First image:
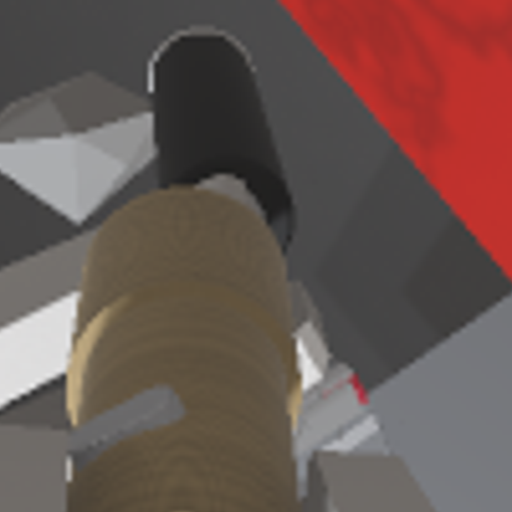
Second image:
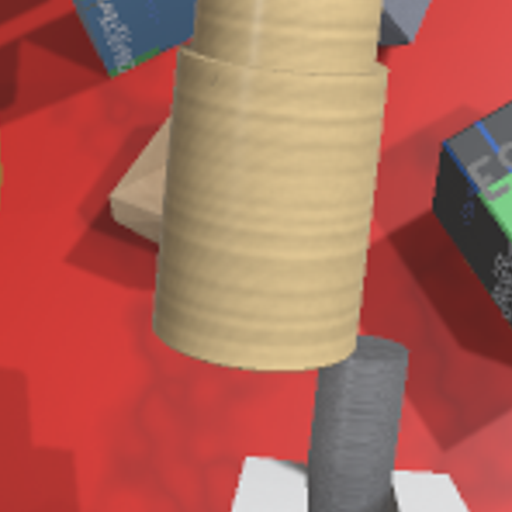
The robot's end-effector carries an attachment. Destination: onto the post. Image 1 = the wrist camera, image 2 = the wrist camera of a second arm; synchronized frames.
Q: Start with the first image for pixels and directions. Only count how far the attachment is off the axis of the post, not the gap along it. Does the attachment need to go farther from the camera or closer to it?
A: Farther from the camera, by 9 mm.
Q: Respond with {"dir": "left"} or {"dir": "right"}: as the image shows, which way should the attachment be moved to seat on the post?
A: {"dir": "right"}
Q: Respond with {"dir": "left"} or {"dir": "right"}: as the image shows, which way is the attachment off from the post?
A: {"dir": "left"}
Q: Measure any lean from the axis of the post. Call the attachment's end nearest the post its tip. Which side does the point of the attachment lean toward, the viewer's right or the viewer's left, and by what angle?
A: The viewer's right, 2°
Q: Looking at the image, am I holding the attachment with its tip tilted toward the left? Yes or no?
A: No
